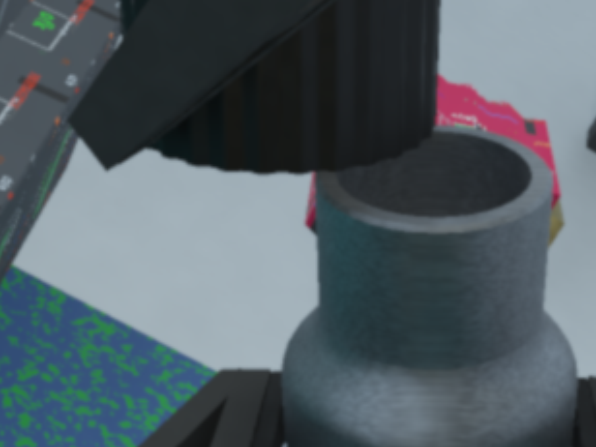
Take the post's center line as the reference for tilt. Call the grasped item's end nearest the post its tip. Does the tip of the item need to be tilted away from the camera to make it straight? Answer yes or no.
yes
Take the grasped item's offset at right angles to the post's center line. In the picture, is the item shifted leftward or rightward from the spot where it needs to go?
It's shifted leftward.
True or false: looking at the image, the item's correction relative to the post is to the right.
True
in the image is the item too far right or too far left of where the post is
too far left
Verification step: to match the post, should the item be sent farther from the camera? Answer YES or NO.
NO
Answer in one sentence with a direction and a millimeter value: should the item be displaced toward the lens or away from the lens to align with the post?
It should be displaced 7.9 mm toward the lens.
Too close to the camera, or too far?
Too far.
